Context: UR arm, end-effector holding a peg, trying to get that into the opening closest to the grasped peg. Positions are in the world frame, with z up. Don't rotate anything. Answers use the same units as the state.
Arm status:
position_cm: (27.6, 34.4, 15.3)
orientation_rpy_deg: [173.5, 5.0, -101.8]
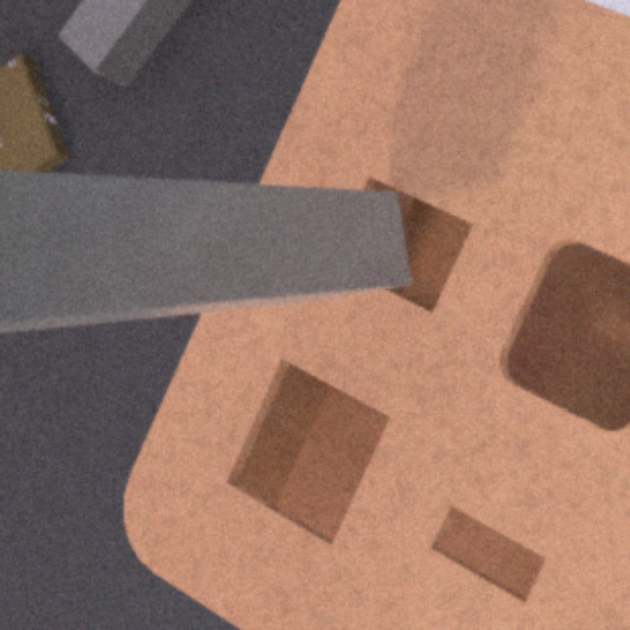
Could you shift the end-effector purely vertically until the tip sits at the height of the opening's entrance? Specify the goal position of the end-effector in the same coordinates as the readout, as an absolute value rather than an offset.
(27.6, 34.4, 14.0)
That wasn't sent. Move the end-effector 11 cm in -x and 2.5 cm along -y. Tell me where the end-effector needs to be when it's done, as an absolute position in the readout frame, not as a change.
(16.6, 31.9, 15.3)
